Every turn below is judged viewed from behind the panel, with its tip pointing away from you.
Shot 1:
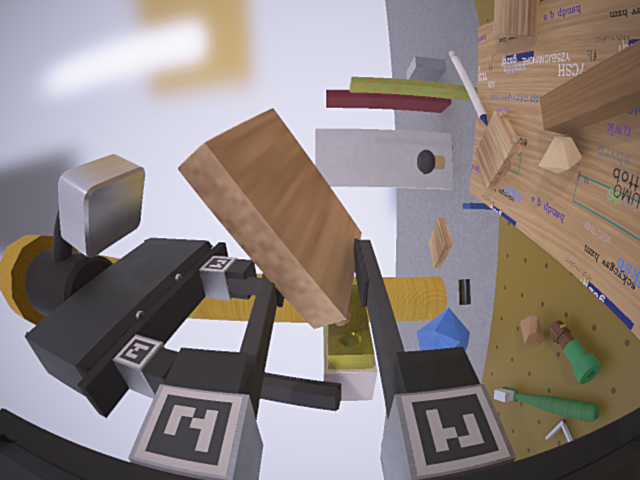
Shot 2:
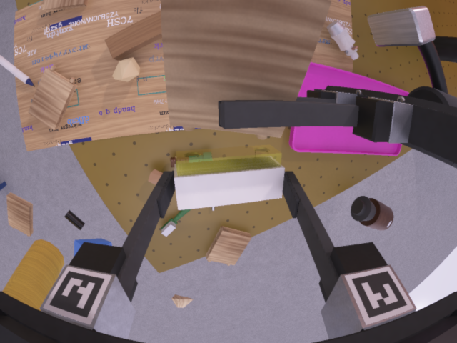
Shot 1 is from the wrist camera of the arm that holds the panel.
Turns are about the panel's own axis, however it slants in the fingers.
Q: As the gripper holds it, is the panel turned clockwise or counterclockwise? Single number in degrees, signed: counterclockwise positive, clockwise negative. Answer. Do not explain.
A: -14
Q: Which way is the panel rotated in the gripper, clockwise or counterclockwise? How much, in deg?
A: 14 degrees clockwise
